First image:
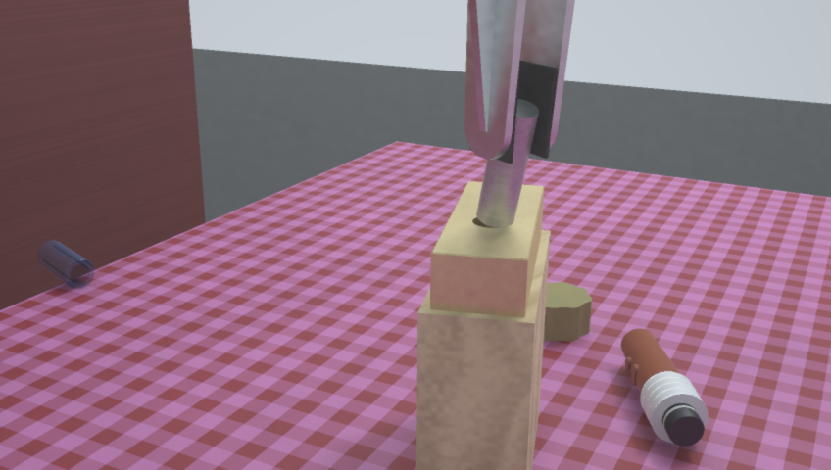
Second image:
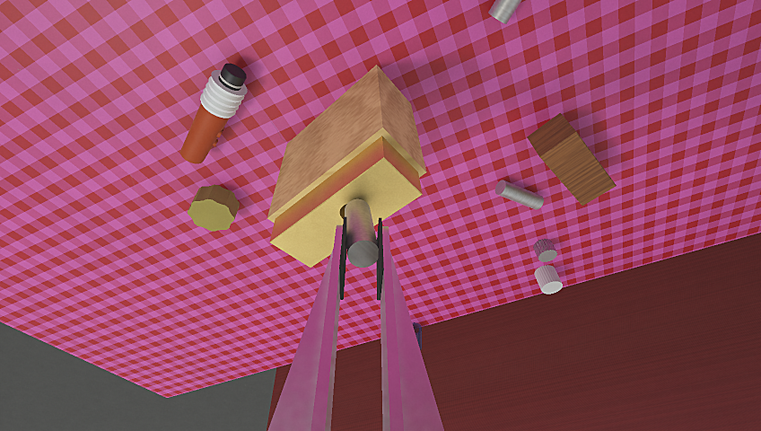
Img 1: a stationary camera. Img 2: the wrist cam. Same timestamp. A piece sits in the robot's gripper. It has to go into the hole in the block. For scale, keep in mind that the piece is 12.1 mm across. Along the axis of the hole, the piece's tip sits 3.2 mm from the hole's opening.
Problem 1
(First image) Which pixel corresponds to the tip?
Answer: (495, 216)
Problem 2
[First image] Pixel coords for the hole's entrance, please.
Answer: (491, 221)
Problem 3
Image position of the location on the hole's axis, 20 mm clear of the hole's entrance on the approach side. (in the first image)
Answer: (494, 161)
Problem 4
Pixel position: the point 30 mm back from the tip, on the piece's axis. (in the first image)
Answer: (512, 133)
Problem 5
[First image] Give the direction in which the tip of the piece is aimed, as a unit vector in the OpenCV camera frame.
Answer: [-0.12, 0.81, 0.57]
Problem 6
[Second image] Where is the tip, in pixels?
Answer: (357, 210)
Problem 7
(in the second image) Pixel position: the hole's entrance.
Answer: (352, 212)
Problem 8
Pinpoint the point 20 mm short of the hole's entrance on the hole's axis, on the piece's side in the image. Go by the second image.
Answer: (352, 242)
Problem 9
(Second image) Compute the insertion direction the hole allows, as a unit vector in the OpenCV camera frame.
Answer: [-0.05, -0.67, 0.74]
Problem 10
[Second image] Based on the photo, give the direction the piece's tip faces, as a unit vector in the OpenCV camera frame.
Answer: [-0.12, -0.43, 0.90]
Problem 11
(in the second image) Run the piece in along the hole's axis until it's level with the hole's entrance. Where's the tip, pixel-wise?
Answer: (357, 206)
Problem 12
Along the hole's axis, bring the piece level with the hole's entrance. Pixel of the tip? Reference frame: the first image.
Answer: (495, 226)
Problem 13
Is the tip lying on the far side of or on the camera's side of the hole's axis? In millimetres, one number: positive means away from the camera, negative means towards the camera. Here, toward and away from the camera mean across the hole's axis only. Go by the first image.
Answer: -4.5
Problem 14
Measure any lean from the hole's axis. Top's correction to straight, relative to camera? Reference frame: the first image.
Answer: 15° away from the camera.
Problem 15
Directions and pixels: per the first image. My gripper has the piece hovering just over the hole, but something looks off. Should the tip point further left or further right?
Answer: Further right.
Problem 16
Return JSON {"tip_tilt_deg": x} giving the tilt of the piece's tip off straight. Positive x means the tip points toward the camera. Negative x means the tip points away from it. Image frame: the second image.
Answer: {"tip_tilt_deg": -17}
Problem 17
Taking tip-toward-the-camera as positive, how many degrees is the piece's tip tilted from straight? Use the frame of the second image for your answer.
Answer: -17 degrees
